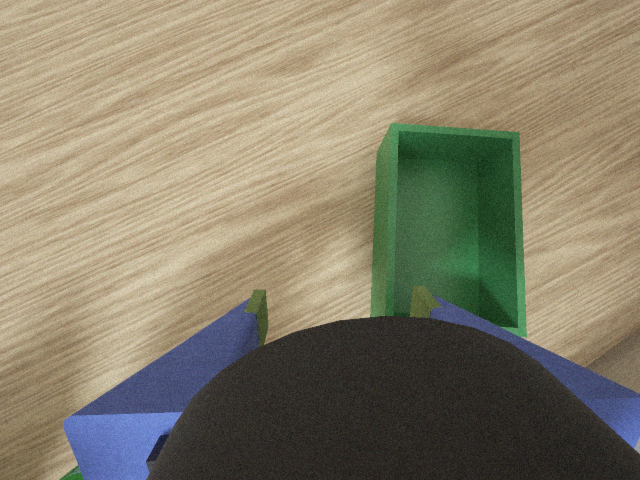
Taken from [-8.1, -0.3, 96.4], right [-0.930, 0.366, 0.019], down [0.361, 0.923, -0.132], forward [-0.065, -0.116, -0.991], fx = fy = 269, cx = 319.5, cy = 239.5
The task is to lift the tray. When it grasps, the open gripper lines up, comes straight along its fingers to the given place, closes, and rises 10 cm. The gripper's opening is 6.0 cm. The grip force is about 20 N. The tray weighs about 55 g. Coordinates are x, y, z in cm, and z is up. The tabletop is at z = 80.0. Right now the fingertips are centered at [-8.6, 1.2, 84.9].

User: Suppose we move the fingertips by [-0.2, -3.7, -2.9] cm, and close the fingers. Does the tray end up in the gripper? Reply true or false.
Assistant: false
